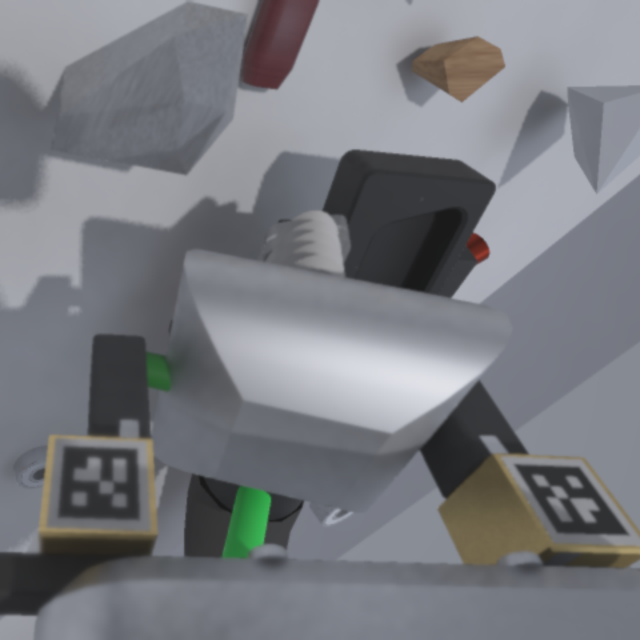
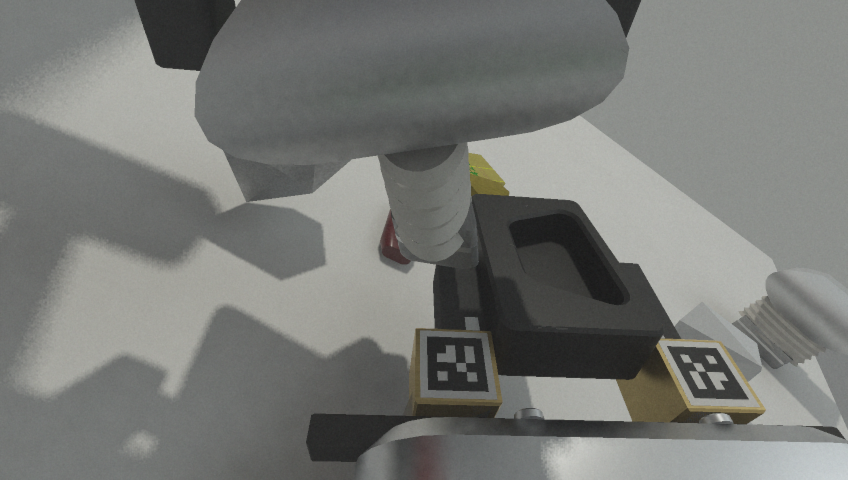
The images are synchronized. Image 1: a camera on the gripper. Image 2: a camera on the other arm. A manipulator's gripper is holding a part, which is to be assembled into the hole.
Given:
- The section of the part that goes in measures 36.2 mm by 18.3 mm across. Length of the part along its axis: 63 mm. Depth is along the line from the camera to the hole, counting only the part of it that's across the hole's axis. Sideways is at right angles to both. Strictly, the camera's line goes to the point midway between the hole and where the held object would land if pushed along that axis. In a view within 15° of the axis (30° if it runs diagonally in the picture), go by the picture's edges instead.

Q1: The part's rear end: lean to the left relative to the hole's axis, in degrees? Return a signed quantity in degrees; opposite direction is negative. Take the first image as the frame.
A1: 14
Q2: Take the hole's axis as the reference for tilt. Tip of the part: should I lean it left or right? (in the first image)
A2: Left.
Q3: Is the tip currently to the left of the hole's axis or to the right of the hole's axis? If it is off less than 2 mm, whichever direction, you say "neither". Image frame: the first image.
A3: Left
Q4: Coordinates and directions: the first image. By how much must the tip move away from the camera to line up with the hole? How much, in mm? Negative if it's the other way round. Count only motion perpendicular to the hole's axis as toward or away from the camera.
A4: 25.7
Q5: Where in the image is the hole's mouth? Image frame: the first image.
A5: x=398, y=272
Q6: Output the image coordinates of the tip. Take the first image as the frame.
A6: x=290, y=263
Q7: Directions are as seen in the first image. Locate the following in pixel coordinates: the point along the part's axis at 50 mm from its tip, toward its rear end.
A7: x=293, y=404
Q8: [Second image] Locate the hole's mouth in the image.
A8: x=557, y=247
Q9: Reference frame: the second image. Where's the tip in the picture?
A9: x=435, y=225
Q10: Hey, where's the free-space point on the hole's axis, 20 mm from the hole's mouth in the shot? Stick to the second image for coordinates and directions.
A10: x=581, y=181
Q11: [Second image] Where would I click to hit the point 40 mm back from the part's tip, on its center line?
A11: x=410, y=70
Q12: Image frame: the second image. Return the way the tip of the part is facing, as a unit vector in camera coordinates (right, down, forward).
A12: [0.14, 0.73, 0.66]
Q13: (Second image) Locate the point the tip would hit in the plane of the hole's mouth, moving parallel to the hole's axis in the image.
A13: x=433, y=236
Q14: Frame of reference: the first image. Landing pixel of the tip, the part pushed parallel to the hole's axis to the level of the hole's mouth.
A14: x=287, y=257
